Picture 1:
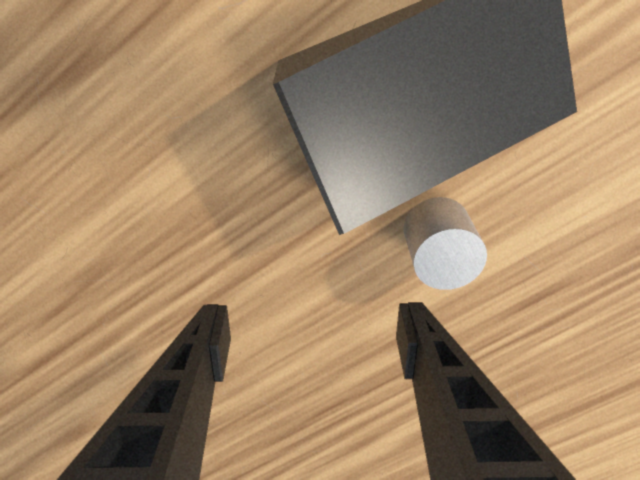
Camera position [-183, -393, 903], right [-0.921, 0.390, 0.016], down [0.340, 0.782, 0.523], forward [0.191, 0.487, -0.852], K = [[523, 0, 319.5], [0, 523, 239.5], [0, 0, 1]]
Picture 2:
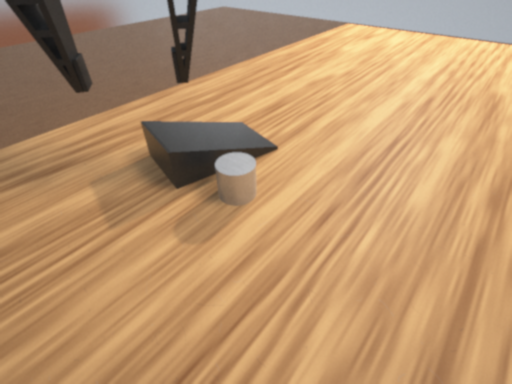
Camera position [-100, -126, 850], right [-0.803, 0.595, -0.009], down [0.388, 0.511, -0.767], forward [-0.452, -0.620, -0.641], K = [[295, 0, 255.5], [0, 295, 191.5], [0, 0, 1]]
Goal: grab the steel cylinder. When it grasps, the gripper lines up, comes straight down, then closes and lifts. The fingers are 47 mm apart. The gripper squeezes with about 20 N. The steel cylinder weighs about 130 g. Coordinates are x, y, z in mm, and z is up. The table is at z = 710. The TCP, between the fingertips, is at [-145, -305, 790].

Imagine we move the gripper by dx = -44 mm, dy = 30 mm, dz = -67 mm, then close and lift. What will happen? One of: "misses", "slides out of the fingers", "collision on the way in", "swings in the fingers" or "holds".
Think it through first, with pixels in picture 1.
Open fingertips: [382, 230] and [499, 229]
Their height above the table: 13 mm
Way in: clear.
The fingers overlap it by 13 mm from their tips.
Width at the pads: 27 mm
Once gripped, the pads press on it head-on.
Weight: about 130 g
Center of mass: [442, 242], 6 mm horizontally from the middle of where it's gripped
The pads can hold that.
Answer: holds
